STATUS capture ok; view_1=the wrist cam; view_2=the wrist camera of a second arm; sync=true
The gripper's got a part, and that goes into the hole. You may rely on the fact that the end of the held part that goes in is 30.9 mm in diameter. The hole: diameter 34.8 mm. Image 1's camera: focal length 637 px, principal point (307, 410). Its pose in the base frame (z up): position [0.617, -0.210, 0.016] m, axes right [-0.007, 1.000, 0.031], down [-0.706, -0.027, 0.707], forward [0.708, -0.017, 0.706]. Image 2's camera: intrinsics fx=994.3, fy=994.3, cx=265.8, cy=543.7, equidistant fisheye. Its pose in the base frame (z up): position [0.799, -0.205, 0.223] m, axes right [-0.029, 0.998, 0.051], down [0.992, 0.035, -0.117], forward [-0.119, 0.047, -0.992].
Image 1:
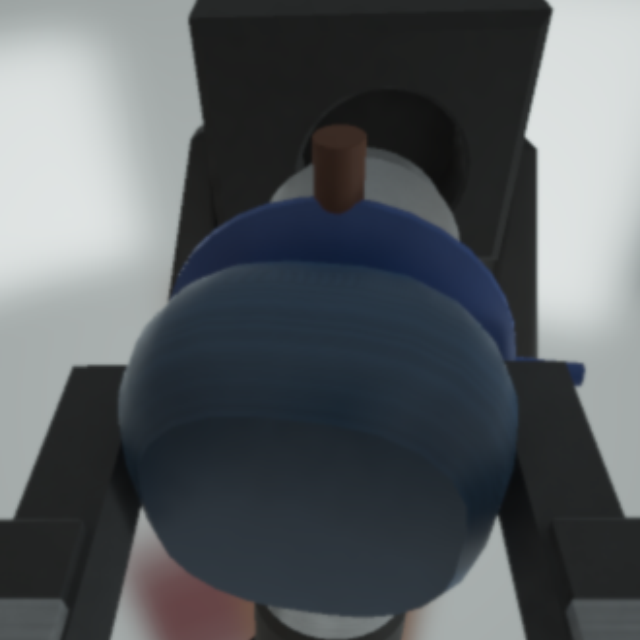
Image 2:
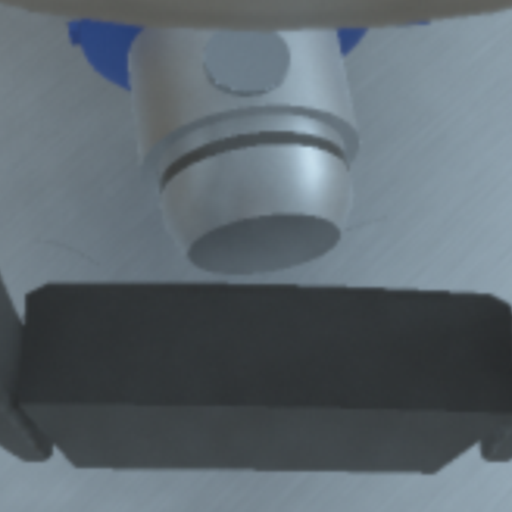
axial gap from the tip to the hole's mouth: 13.8 mm
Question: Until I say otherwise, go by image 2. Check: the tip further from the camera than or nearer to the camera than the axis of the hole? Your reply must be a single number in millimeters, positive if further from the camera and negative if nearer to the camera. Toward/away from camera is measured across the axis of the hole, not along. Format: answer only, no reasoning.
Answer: -0.2
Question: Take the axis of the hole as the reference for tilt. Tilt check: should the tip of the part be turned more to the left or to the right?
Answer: left
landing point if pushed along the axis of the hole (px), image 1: (363, 177)
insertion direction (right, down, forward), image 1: [0.01, -0.73, 0.68]
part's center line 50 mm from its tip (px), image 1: (330, 386)
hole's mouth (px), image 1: (381, 176)
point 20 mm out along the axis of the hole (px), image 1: (388, 227)
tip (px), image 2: (264, 246)
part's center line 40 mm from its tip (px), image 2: (231, 40)
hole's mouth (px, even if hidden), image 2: (289, 328)
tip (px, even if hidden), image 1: (366, 210)
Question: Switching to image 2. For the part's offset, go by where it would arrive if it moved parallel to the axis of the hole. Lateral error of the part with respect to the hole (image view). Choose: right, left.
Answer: Left
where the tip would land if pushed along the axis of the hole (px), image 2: (263, 328)
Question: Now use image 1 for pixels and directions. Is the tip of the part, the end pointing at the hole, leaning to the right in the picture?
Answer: Yes
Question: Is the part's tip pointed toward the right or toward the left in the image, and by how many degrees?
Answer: Toward the right, 8.6°
